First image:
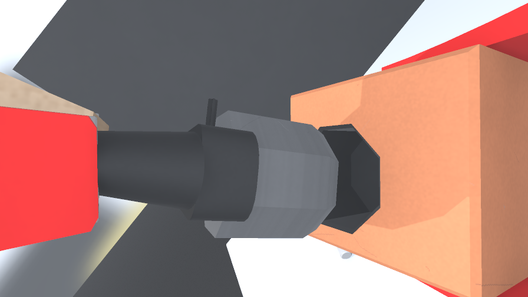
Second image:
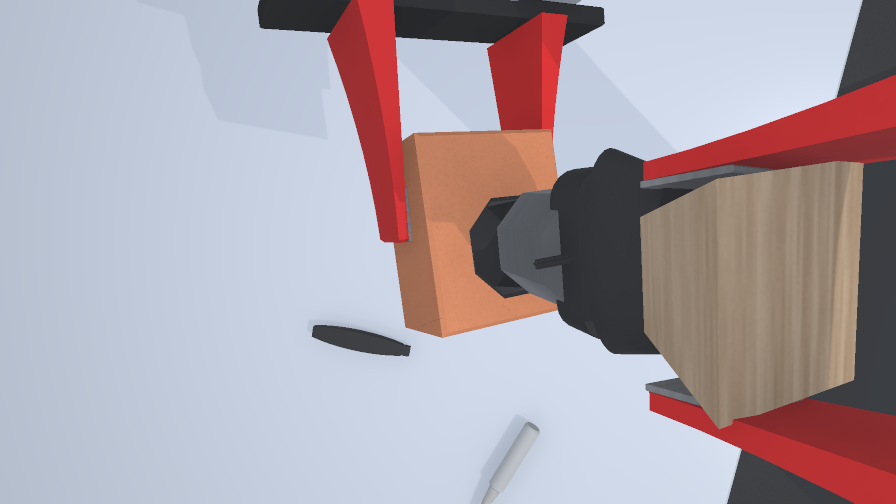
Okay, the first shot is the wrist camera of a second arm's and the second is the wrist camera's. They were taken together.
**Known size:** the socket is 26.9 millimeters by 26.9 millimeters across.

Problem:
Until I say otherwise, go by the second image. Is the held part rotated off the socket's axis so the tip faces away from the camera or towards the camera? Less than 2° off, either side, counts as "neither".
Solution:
Away
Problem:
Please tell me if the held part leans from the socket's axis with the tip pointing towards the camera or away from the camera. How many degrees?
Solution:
Away, 7°
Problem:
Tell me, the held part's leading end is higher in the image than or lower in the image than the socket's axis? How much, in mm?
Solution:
Higher, 1 mm
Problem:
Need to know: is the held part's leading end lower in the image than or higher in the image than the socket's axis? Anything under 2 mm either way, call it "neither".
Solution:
neither
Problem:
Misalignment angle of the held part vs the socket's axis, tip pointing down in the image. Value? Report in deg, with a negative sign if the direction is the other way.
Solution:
-9
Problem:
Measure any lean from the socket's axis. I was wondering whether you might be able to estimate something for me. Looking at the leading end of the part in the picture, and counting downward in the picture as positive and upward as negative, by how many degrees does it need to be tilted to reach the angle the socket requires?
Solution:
+9°
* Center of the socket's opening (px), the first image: [335, 177]
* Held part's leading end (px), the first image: [309, 180]
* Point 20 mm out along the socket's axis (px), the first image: [275, 182]
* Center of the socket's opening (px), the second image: [515, 245]
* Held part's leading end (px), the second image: [536, 239]
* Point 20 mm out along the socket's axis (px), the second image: [560, 241]
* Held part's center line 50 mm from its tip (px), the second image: [688, 269]
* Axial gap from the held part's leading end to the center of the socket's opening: 10 mm
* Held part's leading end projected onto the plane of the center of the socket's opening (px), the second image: [514, 241]
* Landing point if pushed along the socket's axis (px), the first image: [338, 177]
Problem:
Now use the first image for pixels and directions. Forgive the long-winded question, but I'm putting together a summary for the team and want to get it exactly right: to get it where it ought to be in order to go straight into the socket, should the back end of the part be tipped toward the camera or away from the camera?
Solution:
Toward
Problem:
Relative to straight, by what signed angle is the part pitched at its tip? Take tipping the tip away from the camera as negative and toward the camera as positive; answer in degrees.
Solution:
+8°
